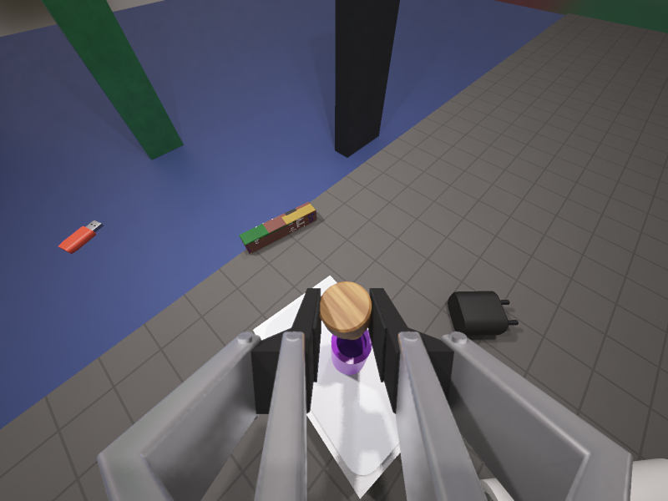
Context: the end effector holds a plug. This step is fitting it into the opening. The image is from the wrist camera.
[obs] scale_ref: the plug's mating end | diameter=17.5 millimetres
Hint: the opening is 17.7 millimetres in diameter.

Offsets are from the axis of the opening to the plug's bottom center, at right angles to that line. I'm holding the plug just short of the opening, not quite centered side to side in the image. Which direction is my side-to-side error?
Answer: Leftward.

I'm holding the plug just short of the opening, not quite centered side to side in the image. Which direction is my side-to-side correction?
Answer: Rightward.

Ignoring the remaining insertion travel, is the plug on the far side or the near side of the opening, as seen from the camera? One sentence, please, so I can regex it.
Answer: It is on the far side.

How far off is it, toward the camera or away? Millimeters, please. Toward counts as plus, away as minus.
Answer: -4.5 mm

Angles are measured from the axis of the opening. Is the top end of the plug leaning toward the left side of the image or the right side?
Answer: Left side
